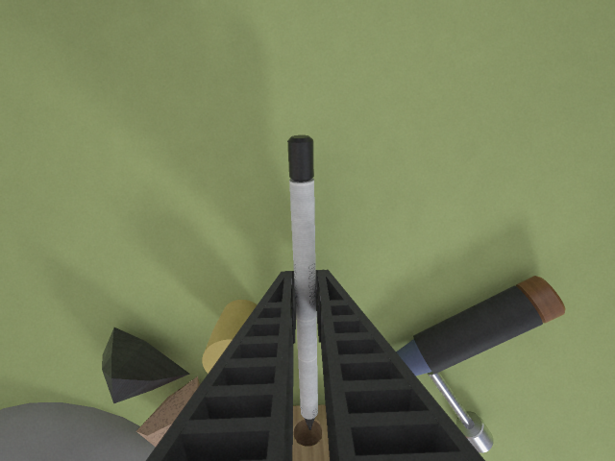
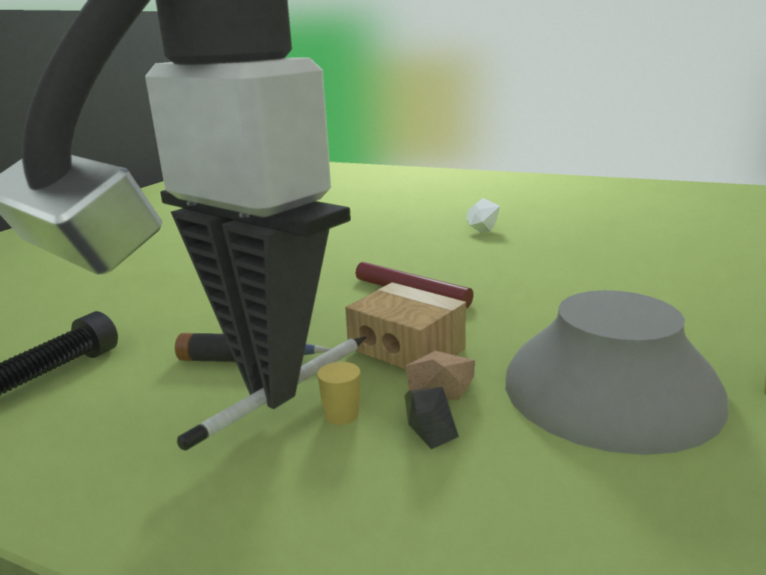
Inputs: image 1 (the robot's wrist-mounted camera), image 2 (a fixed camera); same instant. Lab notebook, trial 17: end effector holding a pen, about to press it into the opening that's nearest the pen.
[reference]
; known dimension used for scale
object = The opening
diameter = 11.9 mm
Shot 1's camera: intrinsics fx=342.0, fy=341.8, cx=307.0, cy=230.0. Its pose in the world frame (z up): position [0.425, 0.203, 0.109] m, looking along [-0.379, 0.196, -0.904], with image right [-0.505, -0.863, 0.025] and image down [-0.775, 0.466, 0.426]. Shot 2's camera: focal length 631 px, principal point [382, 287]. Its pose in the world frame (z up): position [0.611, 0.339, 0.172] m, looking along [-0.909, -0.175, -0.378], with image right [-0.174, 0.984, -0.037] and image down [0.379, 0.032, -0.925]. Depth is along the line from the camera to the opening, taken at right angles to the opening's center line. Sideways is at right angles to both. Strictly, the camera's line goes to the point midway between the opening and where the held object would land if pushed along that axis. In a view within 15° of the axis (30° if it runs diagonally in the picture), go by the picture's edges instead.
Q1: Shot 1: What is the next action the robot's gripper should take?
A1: It's lined up and straight, so guide it straight in.
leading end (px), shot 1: [310, 429]
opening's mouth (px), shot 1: [307, 431]
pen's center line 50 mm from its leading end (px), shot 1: [306, 337]
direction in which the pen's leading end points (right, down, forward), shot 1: [0.02, 0.91, 0.42]
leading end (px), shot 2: [366, 336]
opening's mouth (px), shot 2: [367, 336]
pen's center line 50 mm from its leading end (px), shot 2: [301, 374]
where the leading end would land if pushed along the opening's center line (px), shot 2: [366, 336]
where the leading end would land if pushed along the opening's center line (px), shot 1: [310, 429]
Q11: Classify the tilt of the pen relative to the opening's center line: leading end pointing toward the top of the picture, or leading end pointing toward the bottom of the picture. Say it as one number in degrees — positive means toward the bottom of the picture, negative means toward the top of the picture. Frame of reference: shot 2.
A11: 0
